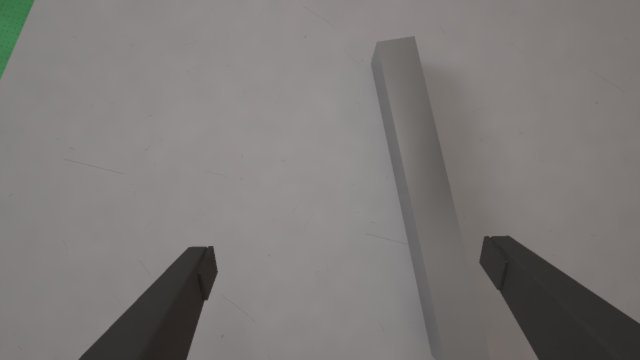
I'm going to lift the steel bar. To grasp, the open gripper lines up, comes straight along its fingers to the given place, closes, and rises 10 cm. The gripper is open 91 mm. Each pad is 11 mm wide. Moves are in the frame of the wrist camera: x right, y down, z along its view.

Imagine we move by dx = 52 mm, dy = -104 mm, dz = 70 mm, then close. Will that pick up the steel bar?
No
